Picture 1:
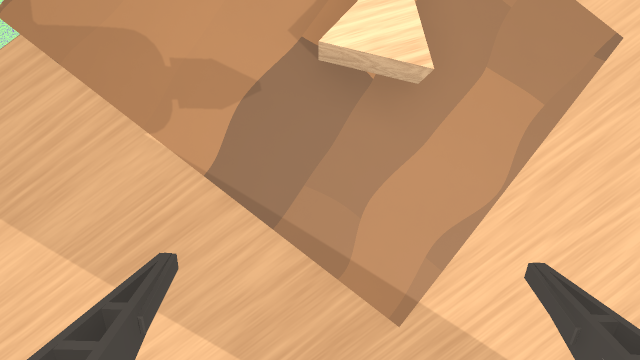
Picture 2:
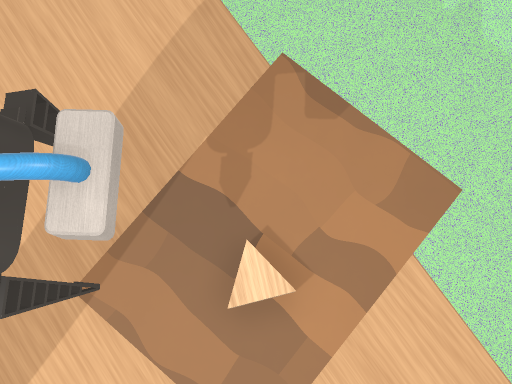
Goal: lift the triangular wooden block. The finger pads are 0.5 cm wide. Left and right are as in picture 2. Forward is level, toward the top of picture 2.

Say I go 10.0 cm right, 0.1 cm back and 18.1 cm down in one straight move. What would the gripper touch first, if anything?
The triangular wooden block
